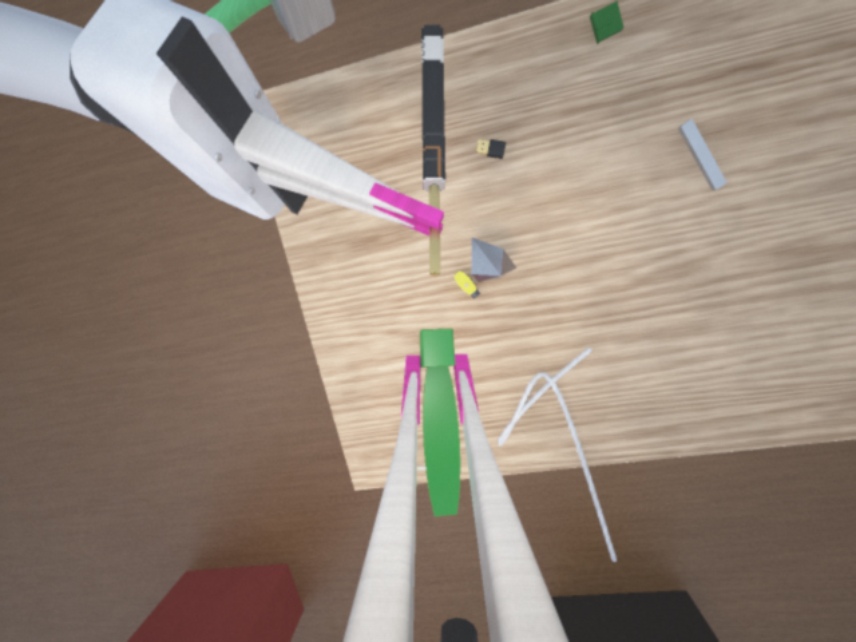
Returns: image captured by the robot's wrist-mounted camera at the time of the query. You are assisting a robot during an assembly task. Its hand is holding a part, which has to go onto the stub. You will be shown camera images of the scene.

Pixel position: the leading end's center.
[435, 330]
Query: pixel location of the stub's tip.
[435, 275]
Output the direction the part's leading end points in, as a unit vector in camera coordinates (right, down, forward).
[-0.05, -0.98, 0.17]
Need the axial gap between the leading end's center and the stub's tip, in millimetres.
32.3
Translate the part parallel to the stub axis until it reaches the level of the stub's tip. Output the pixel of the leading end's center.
[434, 274]
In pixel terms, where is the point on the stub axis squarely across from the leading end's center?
[435, 331]
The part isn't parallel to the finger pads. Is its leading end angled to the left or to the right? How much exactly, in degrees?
1.4 degrees left
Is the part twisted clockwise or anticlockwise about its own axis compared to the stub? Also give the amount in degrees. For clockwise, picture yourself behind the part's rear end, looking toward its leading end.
4.7 degrees clockwise
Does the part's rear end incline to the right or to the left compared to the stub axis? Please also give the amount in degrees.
2.4 degrees right
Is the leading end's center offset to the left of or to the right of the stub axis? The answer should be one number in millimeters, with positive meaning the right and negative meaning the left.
-0.2
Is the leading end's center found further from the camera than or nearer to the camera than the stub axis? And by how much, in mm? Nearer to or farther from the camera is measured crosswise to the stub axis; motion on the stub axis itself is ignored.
Can't tell exactly from this view: somewhere between 3.0 mm nearer and 8.0 mm further. I'd look again from closer, or from another side.
